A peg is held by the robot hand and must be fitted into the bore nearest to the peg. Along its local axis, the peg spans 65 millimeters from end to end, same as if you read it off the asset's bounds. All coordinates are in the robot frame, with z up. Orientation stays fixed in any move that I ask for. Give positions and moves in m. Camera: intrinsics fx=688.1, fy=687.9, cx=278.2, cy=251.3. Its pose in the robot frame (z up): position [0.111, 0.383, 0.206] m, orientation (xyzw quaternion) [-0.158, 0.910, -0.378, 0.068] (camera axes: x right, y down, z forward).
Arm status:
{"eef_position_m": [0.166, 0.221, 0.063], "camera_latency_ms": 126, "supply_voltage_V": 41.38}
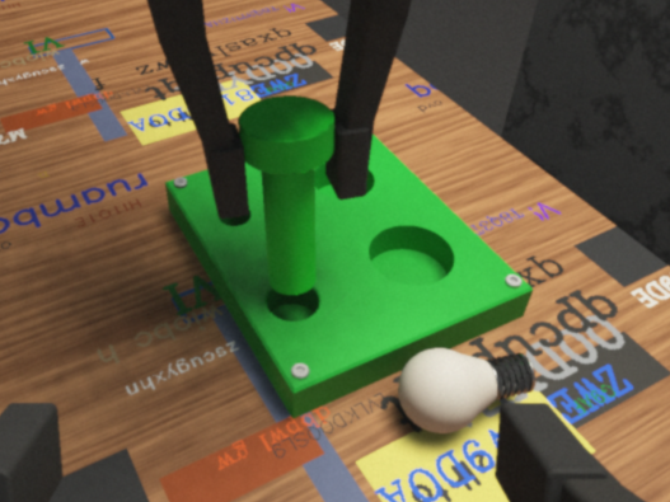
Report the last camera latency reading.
126 ms

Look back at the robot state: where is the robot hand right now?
[0.166, 0.221, 0.063]

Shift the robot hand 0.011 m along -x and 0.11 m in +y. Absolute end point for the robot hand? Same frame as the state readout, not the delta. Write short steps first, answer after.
Now at [0.166, 0.221, 0.063]
Move by [-0.011, 0.110, 0.000]
x: 0.166 - 0.011 = 0.155
y: 0.221 + 0.110 = 0.331
z: 0.063 + 0.000 = 0.063
Answer: [0.155, 0.331, 0.063]

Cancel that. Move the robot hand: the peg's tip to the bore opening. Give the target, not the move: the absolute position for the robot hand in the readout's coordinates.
[0.165, 0.222, 0.054]
